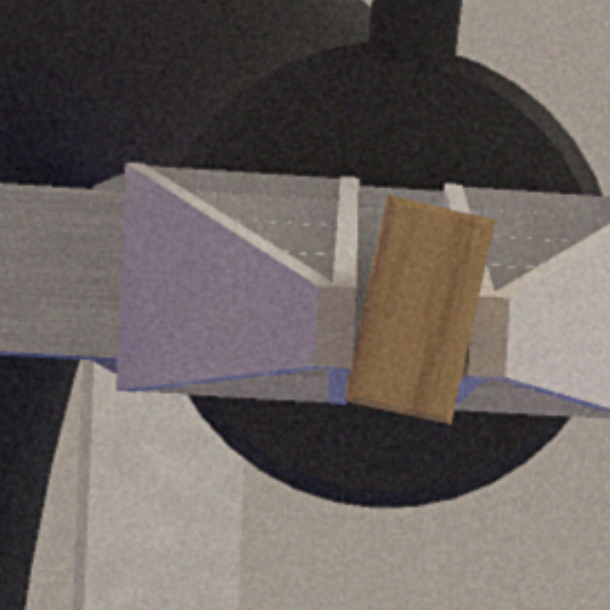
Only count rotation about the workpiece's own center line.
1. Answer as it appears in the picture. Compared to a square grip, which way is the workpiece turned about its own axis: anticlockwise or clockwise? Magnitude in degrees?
9 degrees clockwise
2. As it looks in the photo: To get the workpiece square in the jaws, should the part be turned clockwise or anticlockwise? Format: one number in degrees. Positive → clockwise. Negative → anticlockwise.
-9
